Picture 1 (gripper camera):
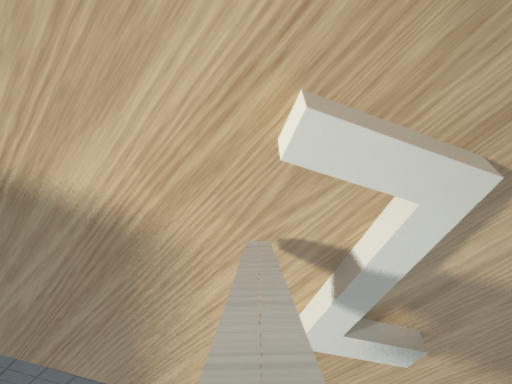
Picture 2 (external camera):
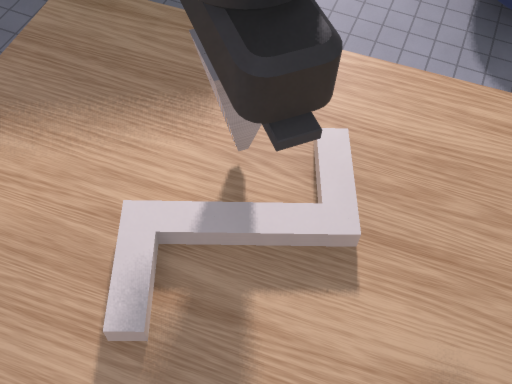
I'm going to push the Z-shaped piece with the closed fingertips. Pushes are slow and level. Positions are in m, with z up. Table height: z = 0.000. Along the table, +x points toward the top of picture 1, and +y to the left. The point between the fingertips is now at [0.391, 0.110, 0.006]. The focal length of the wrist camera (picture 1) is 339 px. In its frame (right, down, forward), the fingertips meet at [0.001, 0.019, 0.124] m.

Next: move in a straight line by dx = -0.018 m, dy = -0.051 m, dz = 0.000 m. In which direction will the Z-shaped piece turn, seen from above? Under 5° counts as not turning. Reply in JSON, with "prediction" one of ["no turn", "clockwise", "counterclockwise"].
{"prediction": "no turn"}

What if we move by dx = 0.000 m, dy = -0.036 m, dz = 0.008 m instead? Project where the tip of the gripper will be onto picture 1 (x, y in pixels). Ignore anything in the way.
[362, 260]

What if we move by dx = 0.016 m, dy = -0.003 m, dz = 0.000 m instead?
[268, 213]

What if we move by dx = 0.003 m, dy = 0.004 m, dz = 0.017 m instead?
[246, 279]
